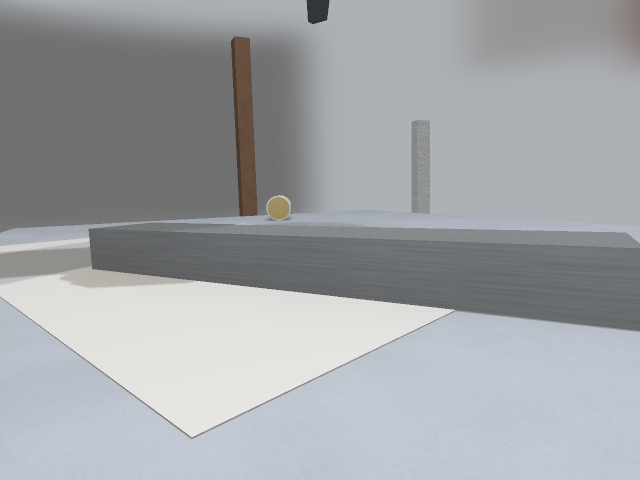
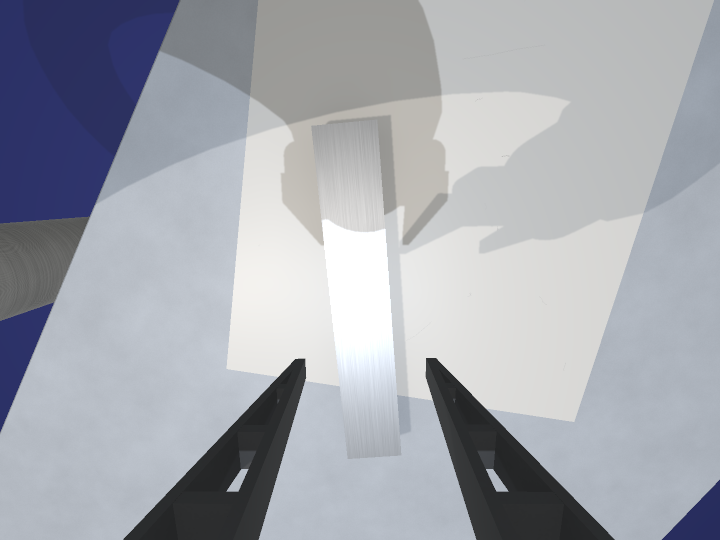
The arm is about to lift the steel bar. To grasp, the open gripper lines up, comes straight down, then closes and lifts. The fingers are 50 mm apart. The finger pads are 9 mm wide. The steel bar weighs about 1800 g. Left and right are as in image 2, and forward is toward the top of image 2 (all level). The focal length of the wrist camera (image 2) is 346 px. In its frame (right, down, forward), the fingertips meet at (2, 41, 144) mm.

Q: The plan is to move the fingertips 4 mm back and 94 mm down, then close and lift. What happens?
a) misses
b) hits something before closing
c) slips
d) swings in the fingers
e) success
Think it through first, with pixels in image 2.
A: Open fingertips: (329, 306) and (402, 305)
Their height above the table: 27 mm
Way in: clear.
Between the pads: nothing. They close 5 mm short of it.
Answer: a
